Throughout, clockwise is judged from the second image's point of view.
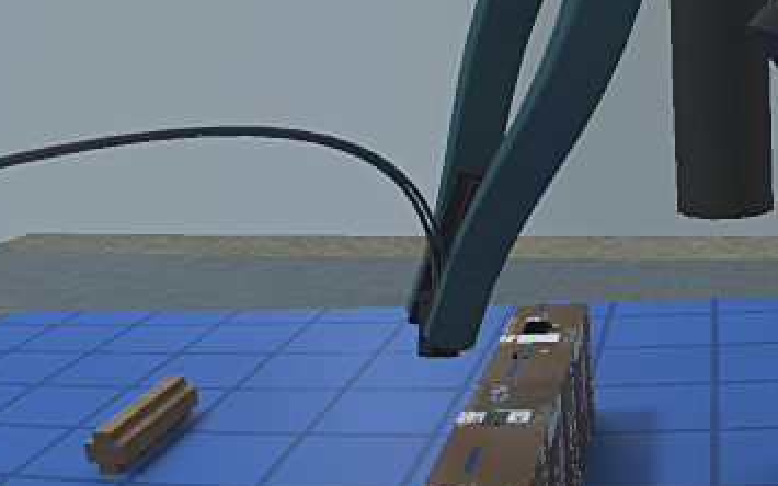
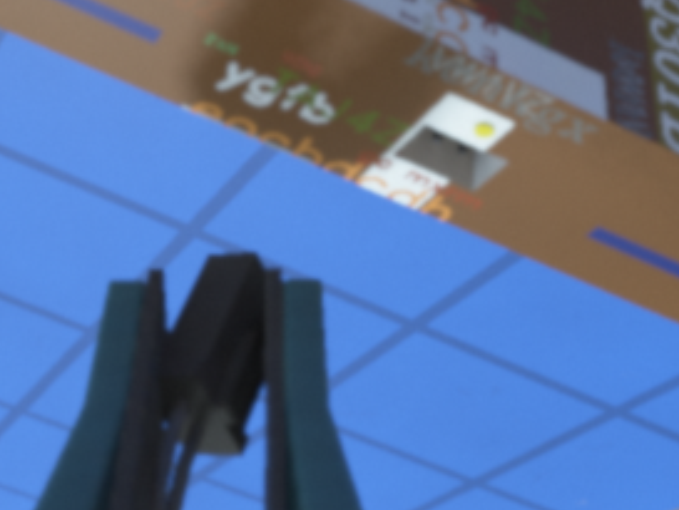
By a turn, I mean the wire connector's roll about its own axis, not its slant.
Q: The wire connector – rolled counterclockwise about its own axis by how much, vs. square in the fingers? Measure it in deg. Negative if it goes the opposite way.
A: 22

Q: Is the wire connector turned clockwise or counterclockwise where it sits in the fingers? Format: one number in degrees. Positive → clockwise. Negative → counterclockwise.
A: -22
